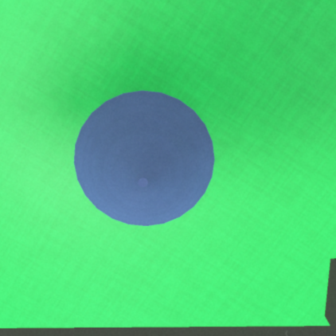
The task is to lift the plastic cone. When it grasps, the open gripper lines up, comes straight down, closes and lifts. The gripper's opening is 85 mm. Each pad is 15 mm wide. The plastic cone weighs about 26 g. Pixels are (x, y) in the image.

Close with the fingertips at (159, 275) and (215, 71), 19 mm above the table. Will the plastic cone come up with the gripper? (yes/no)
no
